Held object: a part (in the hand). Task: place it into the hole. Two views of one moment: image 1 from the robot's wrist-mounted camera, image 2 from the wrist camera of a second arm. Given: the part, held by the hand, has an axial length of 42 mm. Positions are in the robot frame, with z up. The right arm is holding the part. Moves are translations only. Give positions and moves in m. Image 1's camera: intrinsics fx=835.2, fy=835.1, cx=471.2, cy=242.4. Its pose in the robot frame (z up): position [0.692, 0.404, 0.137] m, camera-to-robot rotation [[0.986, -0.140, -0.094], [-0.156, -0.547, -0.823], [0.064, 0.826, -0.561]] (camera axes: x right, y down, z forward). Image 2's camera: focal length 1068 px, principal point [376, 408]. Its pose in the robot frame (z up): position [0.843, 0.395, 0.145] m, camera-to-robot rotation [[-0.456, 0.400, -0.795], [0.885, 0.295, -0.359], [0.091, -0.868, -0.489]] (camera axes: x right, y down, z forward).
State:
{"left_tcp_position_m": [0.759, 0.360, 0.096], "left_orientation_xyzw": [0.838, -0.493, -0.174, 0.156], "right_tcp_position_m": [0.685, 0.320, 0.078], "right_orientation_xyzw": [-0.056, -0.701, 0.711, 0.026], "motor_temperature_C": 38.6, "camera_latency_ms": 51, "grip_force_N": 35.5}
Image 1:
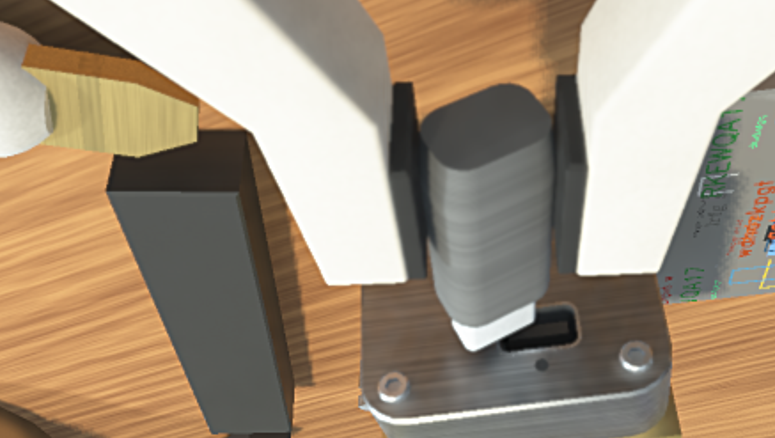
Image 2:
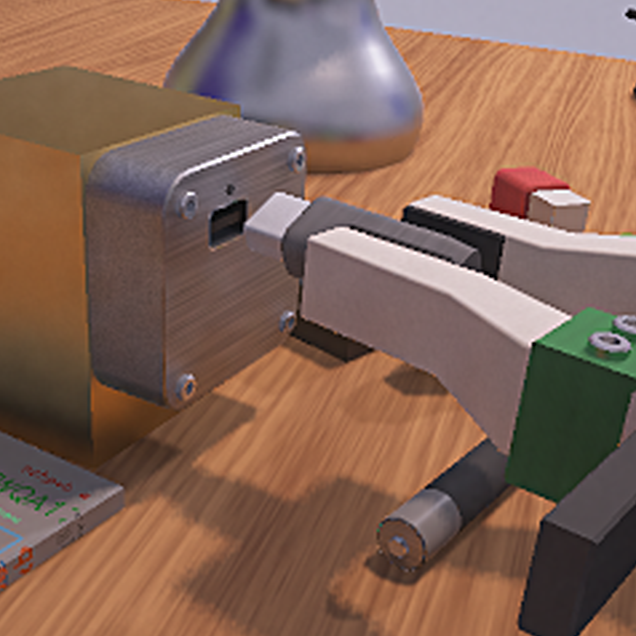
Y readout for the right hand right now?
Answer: 0.320

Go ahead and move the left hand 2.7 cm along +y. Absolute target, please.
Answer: [0.759, 0.387, 0.096]
